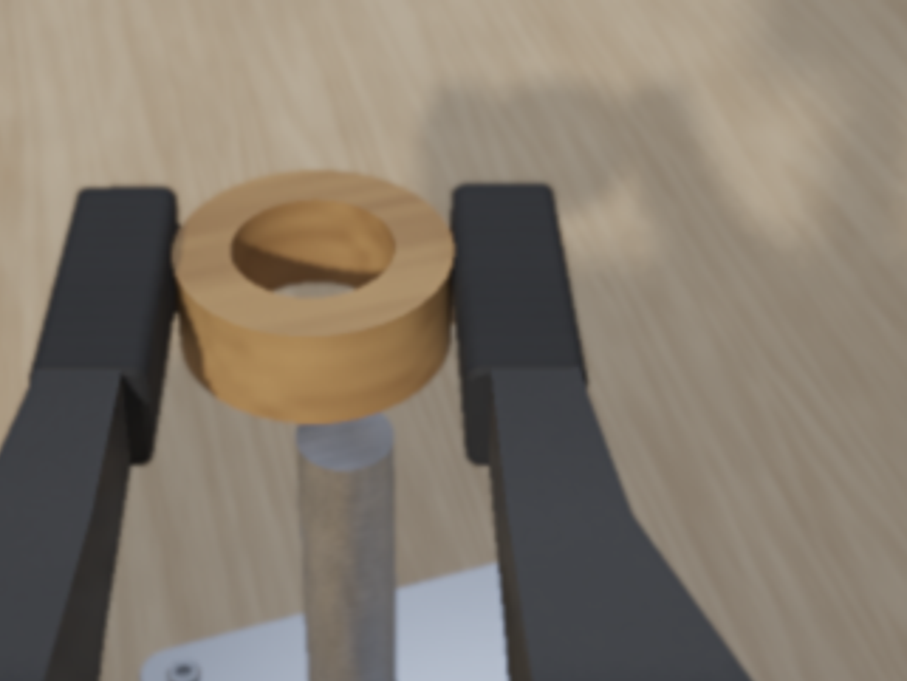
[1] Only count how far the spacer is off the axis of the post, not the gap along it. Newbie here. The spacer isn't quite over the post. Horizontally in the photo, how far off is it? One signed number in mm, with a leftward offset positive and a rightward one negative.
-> +3 mm
